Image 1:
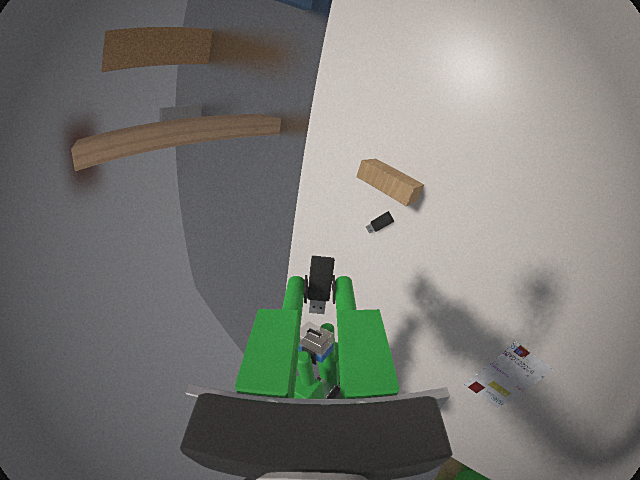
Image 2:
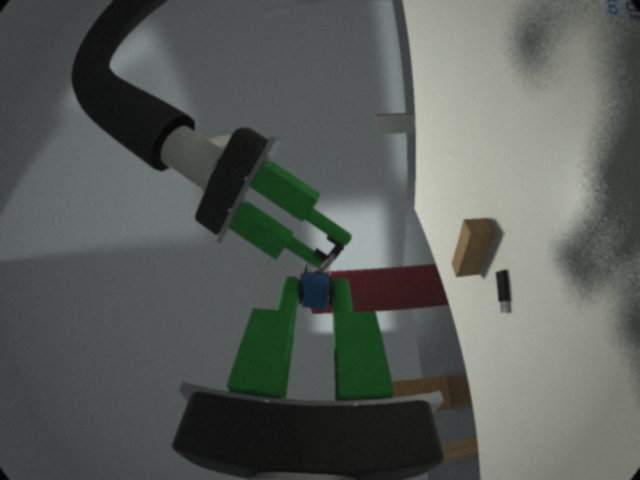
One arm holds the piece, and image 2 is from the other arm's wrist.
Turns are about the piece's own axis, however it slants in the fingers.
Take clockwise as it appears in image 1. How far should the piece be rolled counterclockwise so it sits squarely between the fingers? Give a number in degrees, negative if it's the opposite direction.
-1
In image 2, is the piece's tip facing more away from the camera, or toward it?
toward
